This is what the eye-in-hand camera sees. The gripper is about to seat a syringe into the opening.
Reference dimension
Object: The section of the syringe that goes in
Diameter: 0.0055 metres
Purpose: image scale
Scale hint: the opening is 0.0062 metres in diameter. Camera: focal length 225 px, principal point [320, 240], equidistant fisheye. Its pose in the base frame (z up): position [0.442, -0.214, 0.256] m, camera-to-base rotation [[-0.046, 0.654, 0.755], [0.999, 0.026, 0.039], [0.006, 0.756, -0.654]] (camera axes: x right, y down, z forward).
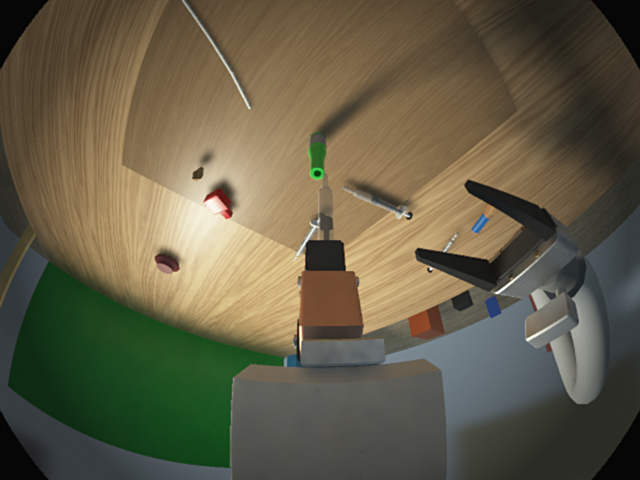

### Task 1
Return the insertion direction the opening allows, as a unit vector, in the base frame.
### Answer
[0.00, 0.00, -1.00]
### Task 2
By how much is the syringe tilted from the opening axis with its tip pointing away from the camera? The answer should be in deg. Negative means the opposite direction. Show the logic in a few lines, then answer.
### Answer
Tip at [325, 175]
50 mm back along its center line: [326, 230]
If it were straight, that would be at [326, 220]
The difference has a component of 10.1 px farther from the camera
At about 1.14 px/mm, that's 10.1 / 1.14 = 8.9 mm
Its back end leans asin(8.9 / 50) = 10° that way, so its tip points closer to the camera
Answer: -10
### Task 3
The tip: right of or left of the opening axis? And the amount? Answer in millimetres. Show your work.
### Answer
Tip at [325, 175], opening at [317, 173]
Gap along the axis ≈ 0.5 mm
Pushed straight in, it lands at [325, 175]
Its miss has a component of 7.6 px right
Scale that way ≈ 1.31 px/mm
Offset = 7.6 / 1.31 = 5.8 mm
Answer: Right, 5.8 mm
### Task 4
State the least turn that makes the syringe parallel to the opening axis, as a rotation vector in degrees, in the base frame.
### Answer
[0, -10, 0]
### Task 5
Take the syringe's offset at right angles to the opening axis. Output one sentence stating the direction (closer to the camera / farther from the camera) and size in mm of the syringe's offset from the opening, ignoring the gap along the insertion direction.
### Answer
The syringe is 1.5 mm farther from the camera.
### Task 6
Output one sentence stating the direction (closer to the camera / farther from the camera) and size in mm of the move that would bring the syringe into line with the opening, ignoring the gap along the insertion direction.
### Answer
Move it 1.5 mm closer to the camera.
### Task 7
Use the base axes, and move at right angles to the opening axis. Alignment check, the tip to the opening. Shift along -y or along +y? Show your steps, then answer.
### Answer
Move right ≈ -5.8 mm, along [-0.06, 1.00, 0.00]
Move farther from the camera ≈ -1.5 mm, along [1.00, 0.06, 0.00]
y: -5.8 × 1.0 + -1.5 × 0.06 = -5.9 mm
Answer: -y
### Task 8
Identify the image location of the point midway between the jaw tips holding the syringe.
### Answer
[323, 253]
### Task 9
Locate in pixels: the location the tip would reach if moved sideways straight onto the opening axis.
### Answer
[317, 173]
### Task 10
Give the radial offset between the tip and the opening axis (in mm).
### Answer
6.0 mm
